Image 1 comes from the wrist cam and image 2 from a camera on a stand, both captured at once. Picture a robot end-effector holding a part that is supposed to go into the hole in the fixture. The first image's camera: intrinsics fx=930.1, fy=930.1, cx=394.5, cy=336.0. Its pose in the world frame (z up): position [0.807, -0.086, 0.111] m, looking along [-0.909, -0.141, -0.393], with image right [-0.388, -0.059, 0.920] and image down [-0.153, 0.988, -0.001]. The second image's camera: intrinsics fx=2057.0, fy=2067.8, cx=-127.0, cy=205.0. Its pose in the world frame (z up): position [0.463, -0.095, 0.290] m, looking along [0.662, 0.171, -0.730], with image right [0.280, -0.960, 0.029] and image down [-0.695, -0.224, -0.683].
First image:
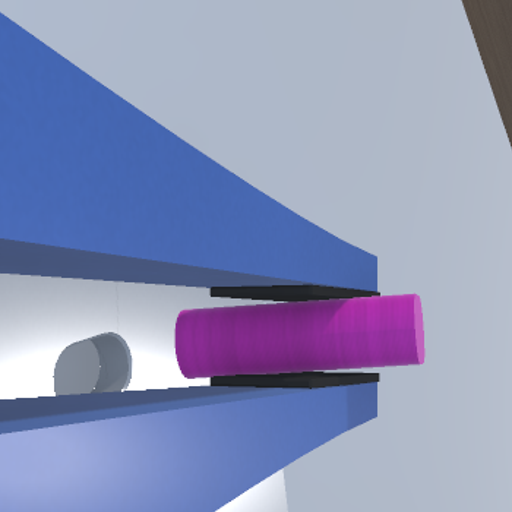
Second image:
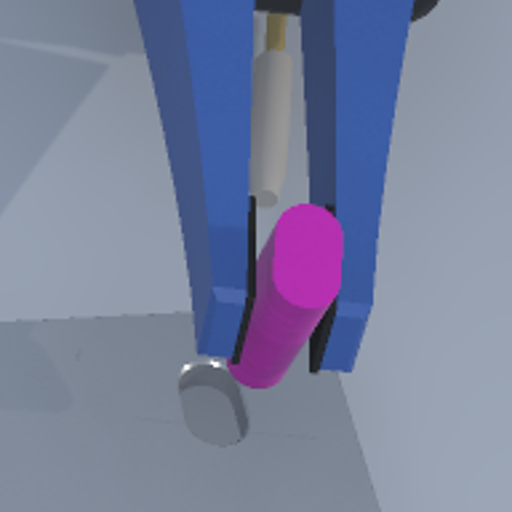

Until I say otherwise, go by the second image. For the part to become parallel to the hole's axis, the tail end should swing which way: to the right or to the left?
Left
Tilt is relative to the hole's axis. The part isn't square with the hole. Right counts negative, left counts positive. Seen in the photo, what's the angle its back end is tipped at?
-7°
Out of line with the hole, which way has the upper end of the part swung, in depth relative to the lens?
Toward the lens
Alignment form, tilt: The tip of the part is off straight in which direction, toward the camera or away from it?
The tip is off straight by 16° away from the camera.
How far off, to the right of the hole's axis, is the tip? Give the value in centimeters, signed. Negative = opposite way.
0.46
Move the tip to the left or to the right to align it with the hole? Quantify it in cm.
Left, 0.46 cm
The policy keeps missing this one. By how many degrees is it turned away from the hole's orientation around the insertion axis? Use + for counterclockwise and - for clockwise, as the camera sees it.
-13°
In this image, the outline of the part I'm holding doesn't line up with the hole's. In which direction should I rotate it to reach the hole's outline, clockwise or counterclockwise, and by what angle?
Counterclockwise, 13°.
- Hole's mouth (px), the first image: x=95, y=372
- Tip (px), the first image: x=194, y=344
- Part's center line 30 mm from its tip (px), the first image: x=390, y=331
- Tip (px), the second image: x=257, y=340
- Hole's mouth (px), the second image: x=213, y=402
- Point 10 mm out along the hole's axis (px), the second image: x=222, y=365
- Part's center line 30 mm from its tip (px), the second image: x=301, y=266
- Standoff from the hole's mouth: 1.83 cm
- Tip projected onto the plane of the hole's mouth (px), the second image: x=240, y=408
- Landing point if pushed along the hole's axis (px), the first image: x=97, y=344
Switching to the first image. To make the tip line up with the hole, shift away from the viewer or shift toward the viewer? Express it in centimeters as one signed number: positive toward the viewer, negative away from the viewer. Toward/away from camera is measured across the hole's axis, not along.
0.05
